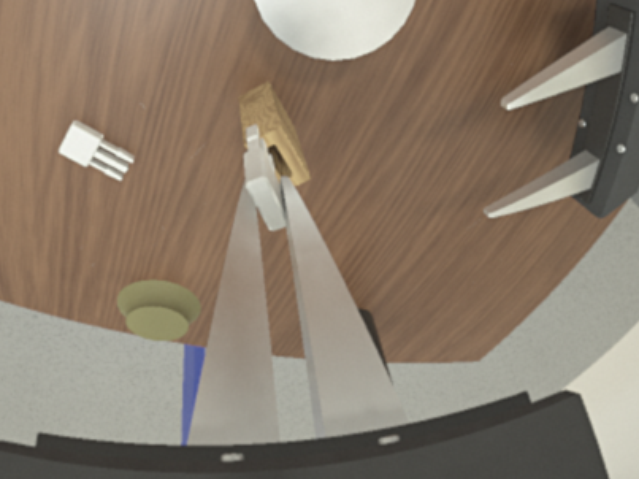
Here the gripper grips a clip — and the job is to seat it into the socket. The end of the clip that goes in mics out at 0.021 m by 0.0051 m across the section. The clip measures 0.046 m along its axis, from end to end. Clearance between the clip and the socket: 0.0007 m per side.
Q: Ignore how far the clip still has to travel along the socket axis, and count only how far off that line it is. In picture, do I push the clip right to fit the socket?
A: Yes

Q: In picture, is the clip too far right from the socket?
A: No

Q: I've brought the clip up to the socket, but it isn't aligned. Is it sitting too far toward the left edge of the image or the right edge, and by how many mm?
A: The left edge, 7.3 mm

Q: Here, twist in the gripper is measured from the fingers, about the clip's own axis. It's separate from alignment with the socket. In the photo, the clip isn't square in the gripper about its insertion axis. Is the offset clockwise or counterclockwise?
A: Counterclockwise

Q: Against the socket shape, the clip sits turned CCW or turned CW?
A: CW

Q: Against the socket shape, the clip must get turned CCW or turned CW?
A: CCW

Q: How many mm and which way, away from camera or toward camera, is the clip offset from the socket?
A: 21.7 mm toward the camera.

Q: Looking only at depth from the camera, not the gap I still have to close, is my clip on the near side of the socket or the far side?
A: It's on the near side.

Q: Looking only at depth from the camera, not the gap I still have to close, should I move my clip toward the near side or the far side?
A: Toward the far side.
